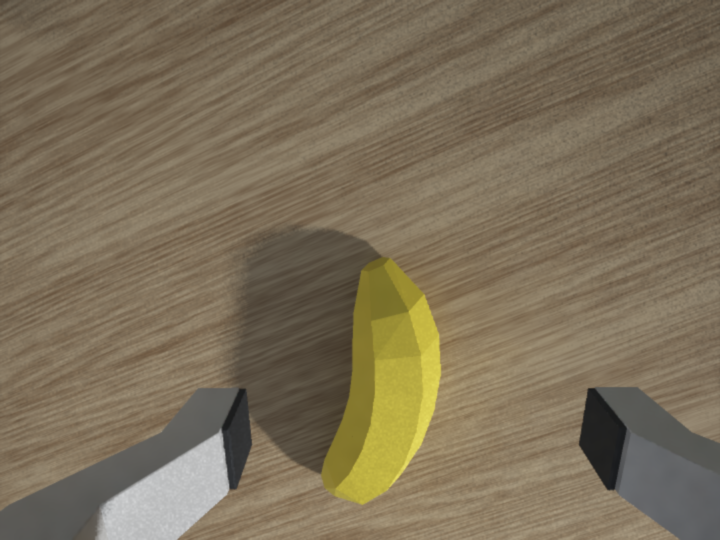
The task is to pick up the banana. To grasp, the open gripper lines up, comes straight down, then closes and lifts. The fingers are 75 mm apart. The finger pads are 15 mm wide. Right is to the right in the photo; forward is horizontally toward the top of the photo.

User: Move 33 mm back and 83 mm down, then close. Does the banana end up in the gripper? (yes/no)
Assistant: yes

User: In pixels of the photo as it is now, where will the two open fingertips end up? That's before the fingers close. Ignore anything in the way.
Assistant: (303, 361) and (483, 361)

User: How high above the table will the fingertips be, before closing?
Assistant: 8 mm
